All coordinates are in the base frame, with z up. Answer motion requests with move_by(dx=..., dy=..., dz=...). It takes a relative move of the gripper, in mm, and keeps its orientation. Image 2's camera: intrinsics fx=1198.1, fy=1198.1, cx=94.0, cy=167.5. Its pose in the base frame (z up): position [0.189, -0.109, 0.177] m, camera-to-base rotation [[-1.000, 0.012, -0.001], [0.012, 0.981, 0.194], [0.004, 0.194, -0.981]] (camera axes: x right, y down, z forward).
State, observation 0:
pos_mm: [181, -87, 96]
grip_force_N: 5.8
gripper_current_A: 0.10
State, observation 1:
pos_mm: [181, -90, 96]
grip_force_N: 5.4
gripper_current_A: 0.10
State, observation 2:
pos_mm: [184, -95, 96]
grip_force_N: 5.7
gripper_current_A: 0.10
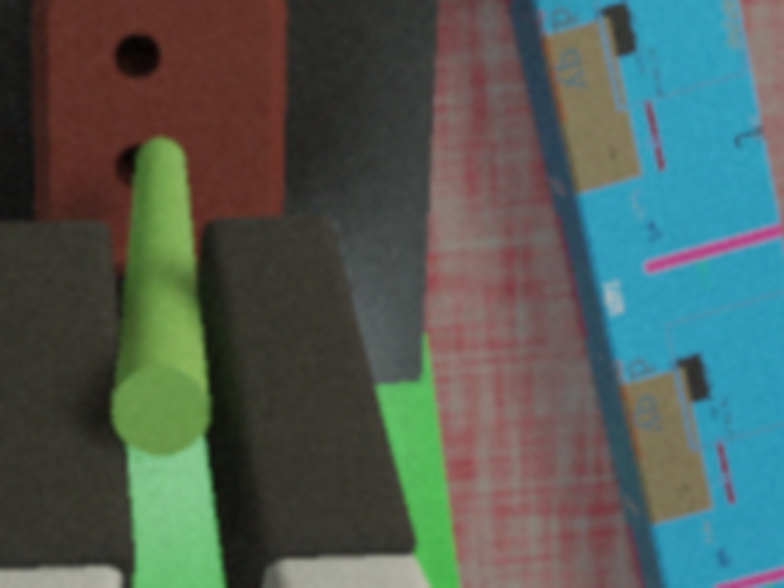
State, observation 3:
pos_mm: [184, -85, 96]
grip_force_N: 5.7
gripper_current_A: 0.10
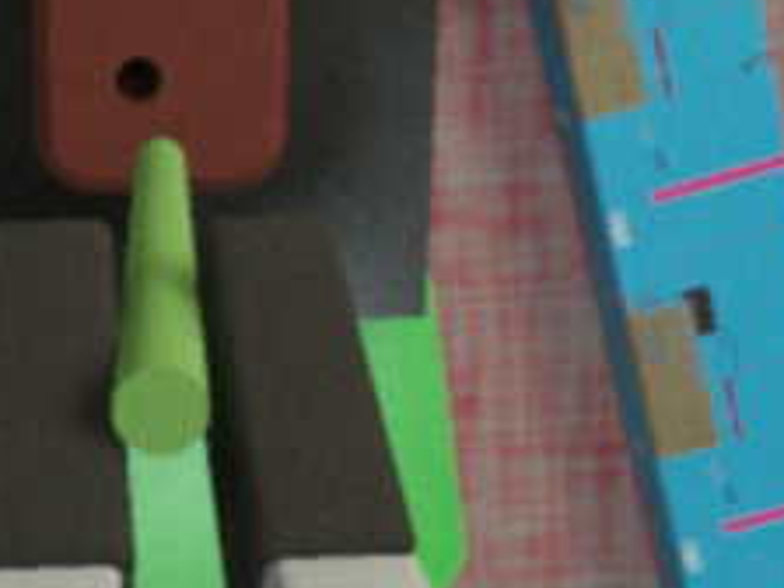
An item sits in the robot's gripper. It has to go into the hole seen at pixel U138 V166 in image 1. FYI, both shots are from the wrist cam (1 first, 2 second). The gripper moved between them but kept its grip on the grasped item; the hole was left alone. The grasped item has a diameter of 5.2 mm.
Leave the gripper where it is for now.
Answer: move_by(dx=0, dy=0, dz=0)
